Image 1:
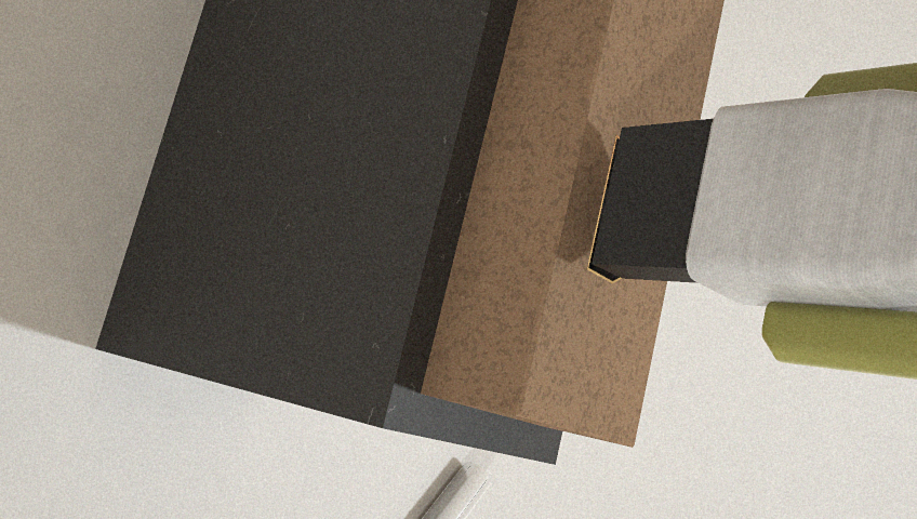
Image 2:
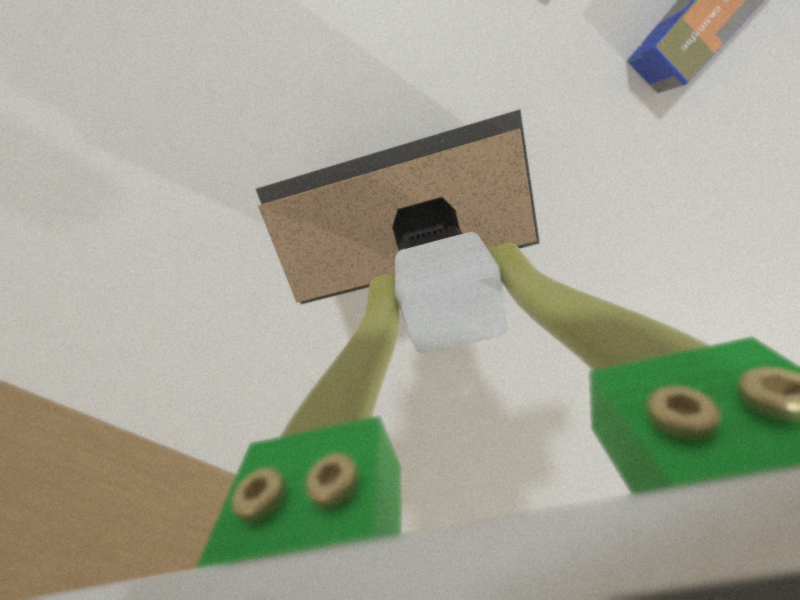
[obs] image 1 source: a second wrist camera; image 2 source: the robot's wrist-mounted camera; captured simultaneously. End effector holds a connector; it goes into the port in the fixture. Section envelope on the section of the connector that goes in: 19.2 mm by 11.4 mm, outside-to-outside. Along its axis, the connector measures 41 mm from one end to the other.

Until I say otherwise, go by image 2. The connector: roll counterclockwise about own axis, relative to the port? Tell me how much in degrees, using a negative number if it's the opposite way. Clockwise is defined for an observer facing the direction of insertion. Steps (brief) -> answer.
Across its tip, its midline runs from (404, 256) to (467, 240)
Matched to the port, that would run from (404, 256) to (467, 240)
So it's rolled about 0°
=> 0

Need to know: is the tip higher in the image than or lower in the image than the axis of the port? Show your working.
Tip at (435, 248), port at (424, 222)
Gap along the axis ≈ 5.6 mm
Pushed straight in, it lands at (434, 244)
Its miss has a component of 21.9 px down in the image
Scale that way ≈ 3.22 px/mm
Offset = 21.9 / 3.22 = 6.8 mm
=> lower

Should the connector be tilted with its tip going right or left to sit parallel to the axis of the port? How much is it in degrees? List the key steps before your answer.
Tip at (435, 248)
30 mm back along its center line: (448, 293)
If it were straight, that would be at (444, 276)
The difference has a component of 5.1 px right
At about 4.48 px/mm, that's 5.1 / 4.48 = 1.1 mm
Its rear end leans asin(1.1 / 30) = 2° that way, so its tip points left
=> right, 2°

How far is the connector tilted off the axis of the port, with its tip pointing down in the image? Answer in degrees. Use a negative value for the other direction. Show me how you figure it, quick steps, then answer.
Tip at (435, 248)
30 mm back along its center line: (448, 293)
If it were straight, that would be at (444, 276)
The difference has a component of 16.9 px down in the image
At about 4.26 px/mm, that's 16.9 / 4.26 = 4.0 mm
Its rear end leans asin(4.0 / 30) = 8° that way, so its tip points up in the image
=> -8
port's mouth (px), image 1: (622, 215)
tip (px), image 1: (630, 208)
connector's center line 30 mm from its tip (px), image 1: (848, 205)
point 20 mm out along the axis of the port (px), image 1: (754, 220)
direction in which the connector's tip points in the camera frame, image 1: [-0.67, -0.03, 0.74]
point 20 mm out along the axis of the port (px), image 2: (427, 233)
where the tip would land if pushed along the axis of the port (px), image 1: (595, 207)
